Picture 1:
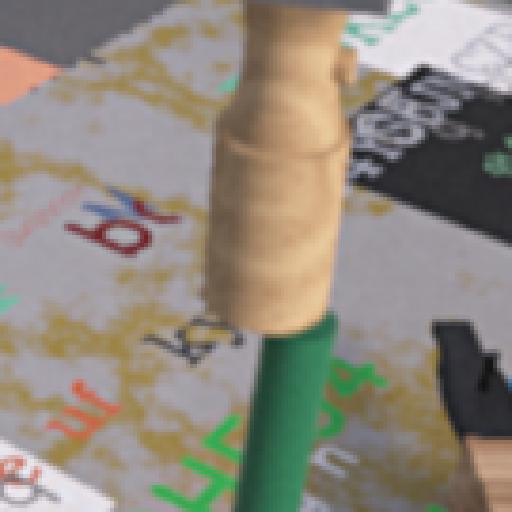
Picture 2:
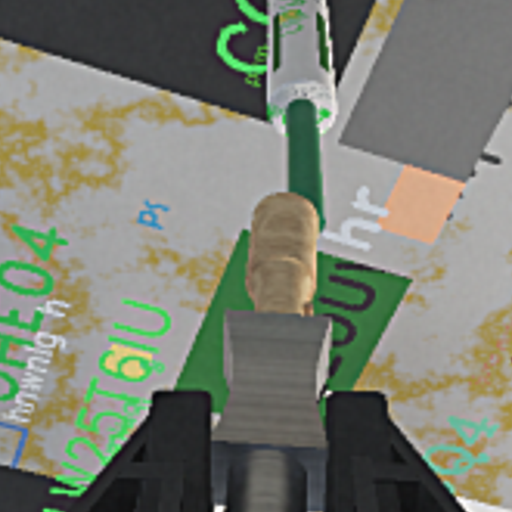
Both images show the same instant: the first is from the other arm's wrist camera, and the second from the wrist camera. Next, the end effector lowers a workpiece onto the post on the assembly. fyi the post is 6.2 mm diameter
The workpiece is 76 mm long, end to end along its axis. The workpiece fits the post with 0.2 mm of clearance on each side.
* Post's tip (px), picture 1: [301, 319]
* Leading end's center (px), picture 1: [263, 299]
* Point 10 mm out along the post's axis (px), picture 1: [320, 221]
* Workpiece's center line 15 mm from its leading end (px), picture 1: [280, 147]
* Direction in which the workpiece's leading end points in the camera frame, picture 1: [0.04, 0.79, 0.61]
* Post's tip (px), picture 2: [306, 222]
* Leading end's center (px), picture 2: [285, 218]
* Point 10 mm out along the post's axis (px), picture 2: [308, 260]
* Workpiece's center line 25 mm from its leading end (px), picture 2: [278, 320]
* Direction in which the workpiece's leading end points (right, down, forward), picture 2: [0.06, -0.51, 0.86]
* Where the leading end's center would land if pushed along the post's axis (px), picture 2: [285, 216]
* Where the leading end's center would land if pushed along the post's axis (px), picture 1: [263, 303]

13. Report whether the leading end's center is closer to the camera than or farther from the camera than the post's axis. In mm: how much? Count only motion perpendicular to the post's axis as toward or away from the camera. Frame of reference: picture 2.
1.3 mm closer

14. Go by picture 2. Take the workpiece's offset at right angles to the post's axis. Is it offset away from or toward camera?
Toward

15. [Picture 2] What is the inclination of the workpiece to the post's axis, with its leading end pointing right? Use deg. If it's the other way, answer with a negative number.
2.7

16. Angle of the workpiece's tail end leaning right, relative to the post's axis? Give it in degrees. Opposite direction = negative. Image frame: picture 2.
-2.7

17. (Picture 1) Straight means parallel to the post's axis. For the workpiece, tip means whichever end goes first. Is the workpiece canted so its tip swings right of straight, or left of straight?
Right

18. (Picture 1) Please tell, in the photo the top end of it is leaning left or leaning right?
left

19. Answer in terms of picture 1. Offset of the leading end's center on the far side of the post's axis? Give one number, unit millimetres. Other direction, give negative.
1.5

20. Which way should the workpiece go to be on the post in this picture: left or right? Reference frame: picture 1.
right

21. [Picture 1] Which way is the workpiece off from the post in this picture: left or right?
left
